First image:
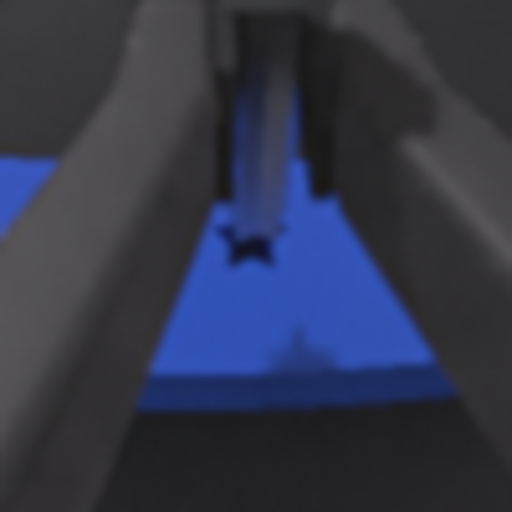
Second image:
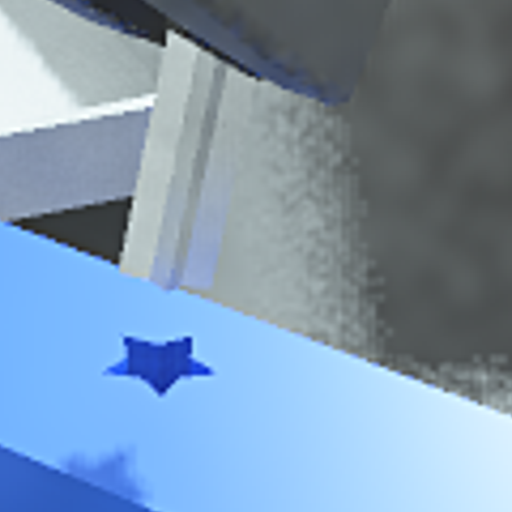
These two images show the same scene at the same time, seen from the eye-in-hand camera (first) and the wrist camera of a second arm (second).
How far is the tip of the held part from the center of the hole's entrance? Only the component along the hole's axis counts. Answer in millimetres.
10 mm

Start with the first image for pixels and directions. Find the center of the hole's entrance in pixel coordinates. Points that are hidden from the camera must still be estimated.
[250, 238]

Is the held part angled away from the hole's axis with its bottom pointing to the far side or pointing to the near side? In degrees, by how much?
16.8° to the near side

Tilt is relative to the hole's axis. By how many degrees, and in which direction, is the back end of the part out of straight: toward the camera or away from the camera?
16.8°, away from the camera

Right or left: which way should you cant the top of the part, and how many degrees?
Right, 3.1 degrees

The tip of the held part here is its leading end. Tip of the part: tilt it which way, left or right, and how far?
3.1° to the left

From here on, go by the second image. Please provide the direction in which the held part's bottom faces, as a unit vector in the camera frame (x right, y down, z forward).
[-0.18, 0.93, 0.33]

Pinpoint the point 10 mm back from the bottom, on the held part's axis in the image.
[185, 173]

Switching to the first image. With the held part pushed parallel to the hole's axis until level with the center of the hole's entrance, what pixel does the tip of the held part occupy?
[251, 238]

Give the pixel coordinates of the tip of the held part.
[255, 218]

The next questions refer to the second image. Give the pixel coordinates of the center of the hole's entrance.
[159, 362]

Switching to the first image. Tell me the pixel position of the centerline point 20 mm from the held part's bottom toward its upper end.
[262, 126]

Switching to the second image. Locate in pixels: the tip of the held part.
[163, 276]

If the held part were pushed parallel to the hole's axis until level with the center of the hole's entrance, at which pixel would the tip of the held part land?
[160, 363]

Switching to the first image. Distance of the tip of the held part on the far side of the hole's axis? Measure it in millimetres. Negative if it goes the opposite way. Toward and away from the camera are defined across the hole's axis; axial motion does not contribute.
0

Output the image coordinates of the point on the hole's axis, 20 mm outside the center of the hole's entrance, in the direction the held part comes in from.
[258, 194]
